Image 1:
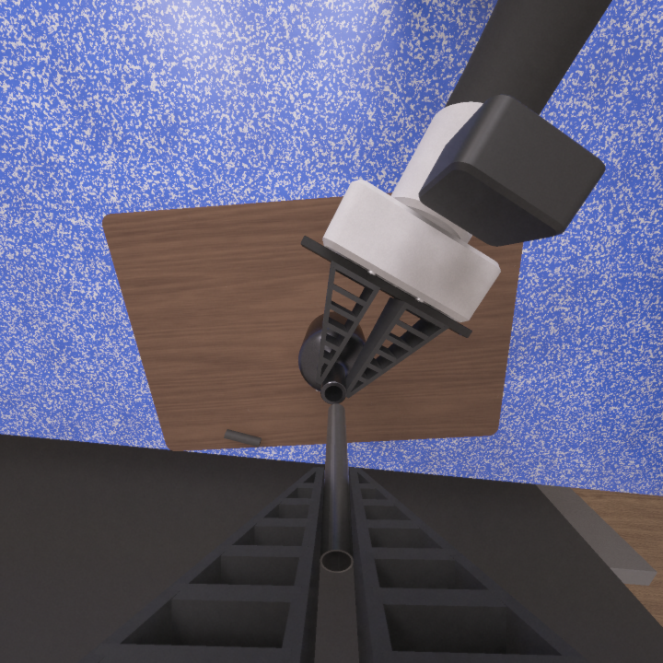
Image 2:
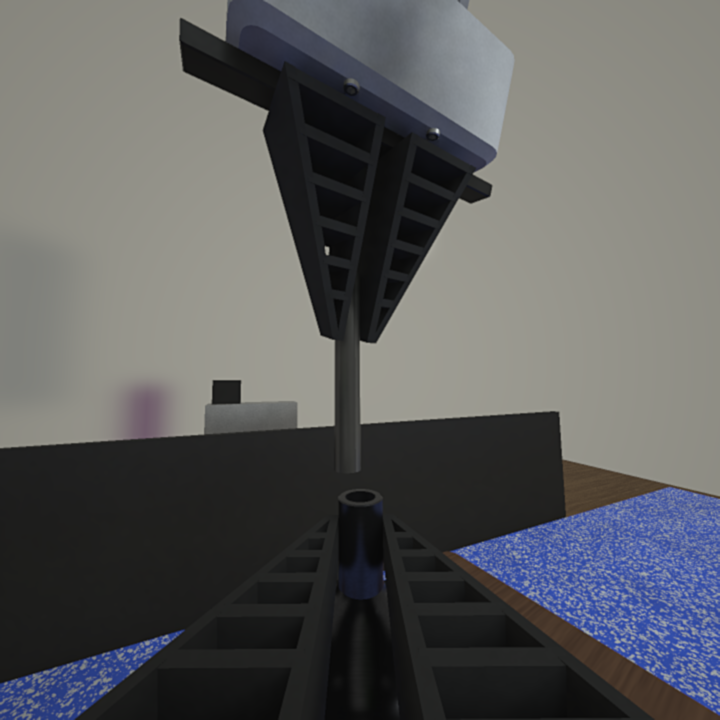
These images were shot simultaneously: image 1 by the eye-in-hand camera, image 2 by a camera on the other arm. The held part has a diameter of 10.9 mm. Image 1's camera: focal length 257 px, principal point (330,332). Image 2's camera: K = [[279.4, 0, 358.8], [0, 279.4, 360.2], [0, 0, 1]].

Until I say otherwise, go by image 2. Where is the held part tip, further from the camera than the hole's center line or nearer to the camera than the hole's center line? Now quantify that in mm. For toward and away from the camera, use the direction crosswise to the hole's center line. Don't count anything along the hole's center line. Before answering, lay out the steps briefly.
Image 2: tip at (347,469), hole at (360,496)
Image 1: tip at (336,411), hole at (333,393)
Let g be the gap along the axis, d the offset away from image 2's camera, and s the offset to the right in image 2
s ≈ -5.1 mm
In image 2 it looks 10.0 mm out along the axis: 0.94 g + 0.34 d + 0.01 s = 10.0
In image 1 it looks 10.7 mm out along the axis: 0.51 g + 0.77 d - 0.38 s = 10.7
Solving: g = 8.6 mm, d = 5.7 mm
Answer: 5.7 mm further
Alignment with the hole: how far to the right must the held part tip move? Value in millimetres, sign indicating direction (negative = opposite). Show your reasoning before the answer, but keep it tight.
Tip at (347,469), hole at (360,496)
Gap along the axis ≈ 8.7 mm
Pushed straight in, it lands at (347,491)
Its miss has a component of 12.9 px to the left
Scale that way ≈ 2.51 px/mm
Offset = 12.9 / 2.51 = 5.1 mm
Answer: +5.1
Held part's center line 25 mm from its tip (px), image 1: (336,438)
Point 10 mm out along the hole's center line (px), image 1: (333,402)
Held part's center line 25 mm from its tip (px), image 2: (347,407)
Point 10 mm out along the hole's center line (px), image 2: (360,469)
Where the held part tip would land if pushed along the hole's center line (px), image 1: (336,403)
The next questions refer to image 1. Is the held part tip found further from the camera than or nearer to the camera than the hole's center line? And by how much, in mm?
7.3 mm further
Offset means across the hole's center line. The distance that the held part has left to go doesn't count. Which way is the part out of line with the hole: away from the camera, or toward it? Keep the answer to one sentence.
It is out of line away from the camera.
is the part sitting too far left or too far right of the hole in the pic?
too far right
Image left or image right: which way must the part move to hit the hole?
Image left
